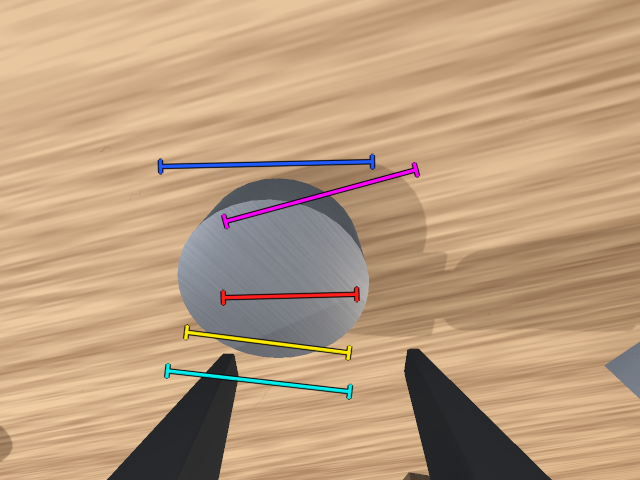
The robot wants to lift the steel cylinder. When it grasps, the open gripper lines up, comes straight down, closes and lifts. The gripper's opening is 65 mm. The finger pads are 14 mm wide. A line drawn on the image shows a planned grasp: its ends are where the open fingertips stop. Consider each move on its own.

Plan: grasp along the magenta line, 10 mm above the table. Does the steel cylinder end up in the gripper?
No

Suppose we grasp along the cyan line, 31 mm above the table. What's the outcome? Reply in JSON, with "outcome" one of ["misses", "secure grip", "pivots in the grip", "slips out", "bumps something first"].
{"outcome": "misses"}

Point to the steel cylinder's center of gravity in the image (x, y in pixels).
(278, 270)
